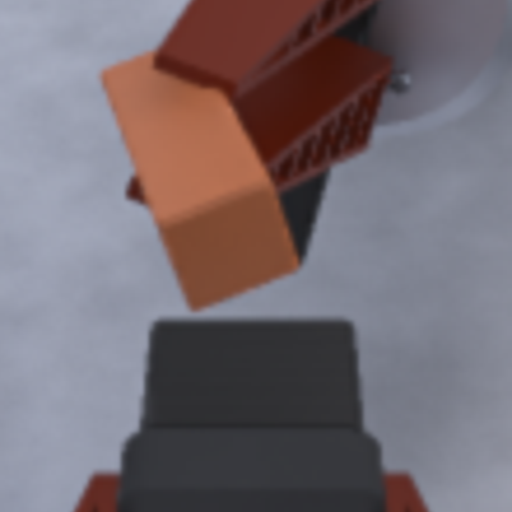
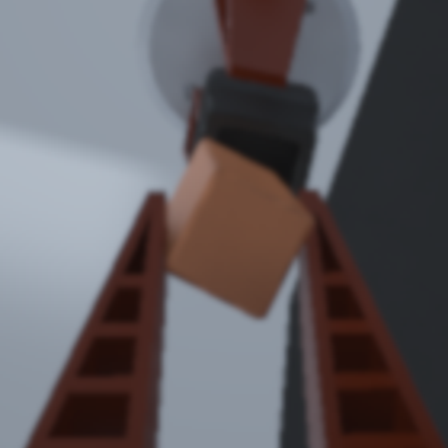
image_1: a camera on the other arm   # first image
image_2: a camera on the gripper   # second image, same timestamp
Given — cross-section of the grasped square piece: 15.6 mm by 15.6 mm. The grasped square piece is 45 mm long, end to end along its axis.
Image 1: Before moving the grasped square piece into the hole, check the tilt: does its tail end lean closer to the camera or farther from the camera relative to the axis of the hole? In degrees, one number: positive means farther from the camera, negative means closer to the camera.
3
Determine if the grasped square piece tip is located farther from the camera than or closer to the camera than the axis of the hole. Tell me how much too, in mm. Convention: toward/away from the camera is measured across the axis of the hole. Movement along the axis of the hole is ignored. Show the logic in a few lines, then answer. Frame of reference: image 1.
Image 1: leading end at (231, 250), hole at (252, 395)
Image 2: leading end at (220, 195), hole at (251, 175)
Let g be the gap along the axis, d the offset away from image 1's camera, and s the offset to the right in image 1
s ≈ -2.9 mm
In image 1 it looks 18.1 mm out along the axis: 0.67 g - 0.74 d - 0.01 s = 18.1
In image 2 it looks -5.6 mm across the axis (right is positive): 0.98 d - 0.18 s = -5.6
Solving: g = 20.1 mm, d = -6.2 mm
Answer: Closer, 6.2 mm
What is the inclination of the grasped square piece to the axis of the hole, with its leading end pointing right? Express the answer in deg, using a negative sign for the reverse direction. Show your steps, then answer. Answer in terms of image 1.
Leading end at (231, 250)
30 mm back along its center line: (181, 139)
If it were straight, that would be at (235, 128)
The difference has a component of 53.5 px left
At about 6.84 px/mm, that's 53.5 / 6.84 = 7.8 mm
Its tail end leans asin(7.8 / 30) = 15° that way, so its leading end points right
Answer: 15
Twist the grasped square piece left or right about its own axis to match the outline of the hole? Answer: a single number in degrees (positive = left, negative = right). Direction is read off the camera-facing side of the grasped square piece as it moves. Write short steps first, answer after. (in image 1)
Across its leading end, its midline runs from (180, 270) to (282, 229)
Matched to the hole, that would run from (177, 258) to (284, 242)
So it's rolled about 16° left
Answer: -16
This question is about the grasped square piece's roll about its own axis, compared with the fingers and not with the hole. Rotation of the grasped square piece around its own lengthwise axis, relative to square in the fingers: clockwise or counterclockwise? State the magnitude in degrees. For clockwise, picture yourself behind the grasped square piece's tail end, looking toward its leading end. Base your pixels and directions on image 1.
Clockwise, 28 degrees
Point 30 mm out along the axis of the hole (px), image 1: (253, 244)
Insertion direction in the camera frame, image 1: [0.01, 0.50, -0.87]
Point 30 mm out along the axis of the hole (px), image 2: (250, 240)
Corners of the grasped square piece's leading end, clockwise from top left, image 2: (204, 142), (272, 177), (236, 248), (167, 212)
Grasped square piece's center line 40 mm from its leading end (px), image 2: (237, 237)
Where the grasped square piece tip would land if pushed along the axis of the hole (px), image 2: (224, 155)
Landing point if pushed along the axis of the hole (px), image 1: (228, 353)
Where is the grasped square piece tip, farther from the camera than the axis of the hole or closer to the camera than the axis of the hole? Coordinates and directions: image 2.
Closer
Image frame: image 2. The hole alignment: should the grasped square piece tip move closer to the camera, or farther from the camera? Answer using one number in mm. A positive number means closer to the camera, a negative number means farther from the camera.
-3.7
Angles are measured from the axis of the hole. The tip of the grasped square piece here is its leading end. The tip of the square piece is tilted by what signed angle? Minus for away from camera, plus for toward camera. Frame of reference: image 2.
-15°
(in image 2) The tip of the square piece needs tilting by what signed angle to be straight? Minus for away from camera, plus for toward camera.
+15°
